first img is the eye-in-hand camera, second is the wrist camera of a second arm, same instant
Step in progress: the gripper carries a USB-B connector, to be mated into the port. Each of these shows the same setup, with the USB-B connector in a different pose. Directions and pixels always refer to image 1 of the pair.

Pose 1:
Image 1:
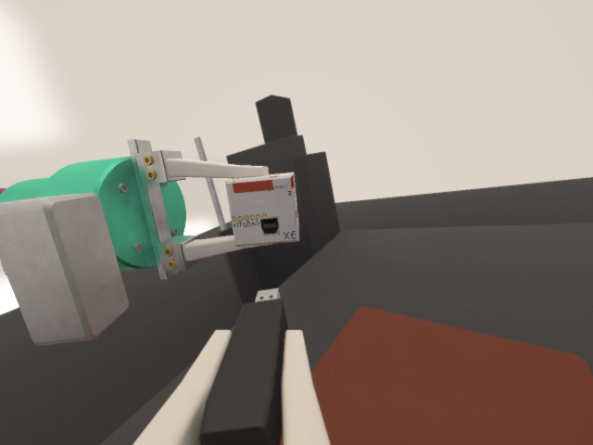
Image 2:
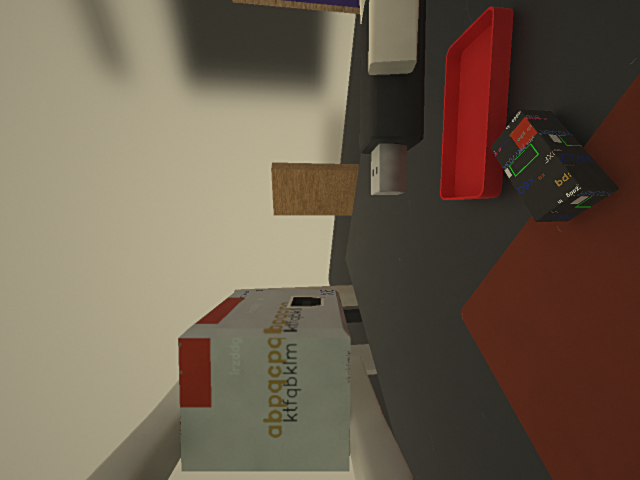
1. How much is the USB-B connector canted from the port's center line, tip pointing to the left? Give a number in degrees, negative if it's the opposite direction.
0

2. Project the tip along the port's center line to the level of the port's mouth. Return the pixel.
(276, 266)

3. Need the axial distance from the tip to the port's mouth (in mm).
28.6

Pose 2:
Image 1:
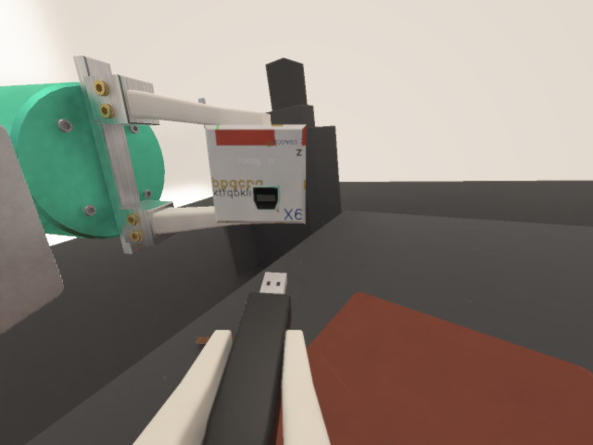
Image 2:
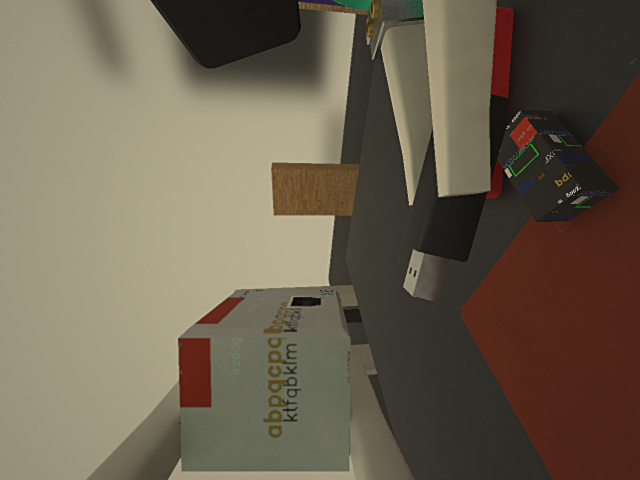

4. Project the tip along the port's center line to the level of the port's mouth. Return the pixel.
(276, 277)

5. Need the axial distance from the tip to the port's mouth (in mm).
1.1
